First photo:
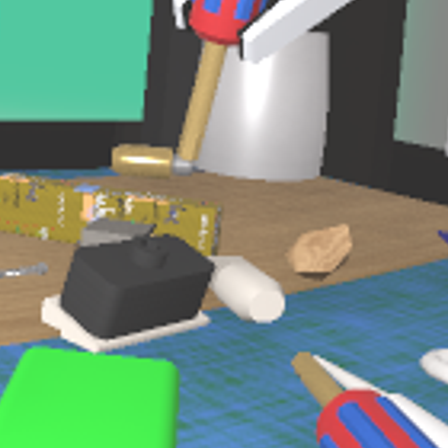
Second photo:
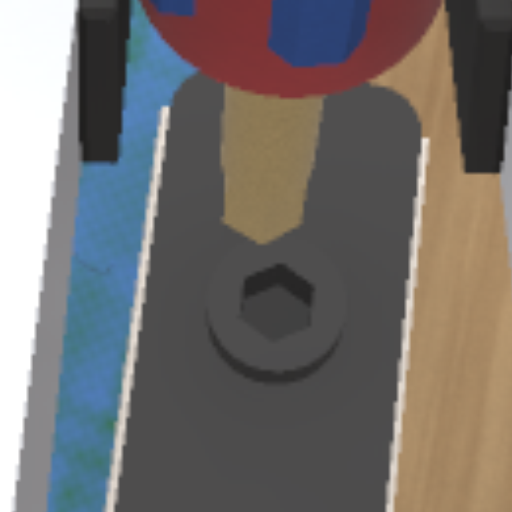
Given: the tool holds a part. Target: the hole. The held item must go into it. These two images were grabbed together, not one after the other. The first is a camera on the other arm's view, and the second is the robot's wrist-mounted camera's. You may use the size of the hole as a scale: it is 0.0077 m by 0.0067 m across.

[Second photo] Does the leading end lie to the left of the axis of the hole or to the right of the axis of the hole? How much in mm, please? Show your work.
Leading end at x=262, y=204, hole at x=276, y=302
Gap along the axis ≈ 34.2 mm
Pushed straight in, it lands at x=253, y=305
Its miss has a component of 23.1 px to the left
Scale that way ≈ 10.67 px/mm
Offset = 23.1 / 10.67 = 2.2 mm
Final answer: 2.2 mm left

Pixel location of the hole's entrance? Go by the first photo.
x=150, y=244

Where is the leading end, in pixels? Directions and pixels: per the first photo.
x=187, y=157

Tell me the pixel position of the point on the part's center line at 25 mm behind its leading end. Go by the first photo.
x=205, y=86

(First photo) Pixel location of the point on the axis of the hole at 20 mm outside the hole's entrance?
x=168, y=192

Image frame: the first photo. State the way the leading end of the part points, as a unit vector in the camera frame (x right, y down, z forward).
[-0.21, 0.92, 0.32]

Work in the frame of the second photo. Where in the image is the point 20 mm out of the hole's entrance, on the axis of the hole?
x=283, y=246

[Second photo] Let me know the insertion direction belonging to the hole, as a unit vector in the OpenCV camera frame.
[-0.01, 0.36, 0.93]

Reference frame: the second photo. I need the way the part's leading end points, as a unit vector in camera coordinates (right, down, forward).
[-0.02, 0.44, 0.90]

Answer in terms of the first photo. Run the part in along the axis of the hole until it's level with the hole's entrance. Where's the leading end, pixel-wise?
x=156, y=247

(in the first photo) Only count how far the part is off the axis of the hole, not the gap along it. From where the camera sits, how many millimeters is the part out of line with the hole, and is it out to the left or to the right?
2.0 mm, to the right

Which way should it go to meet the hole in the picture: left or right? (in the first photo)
Left
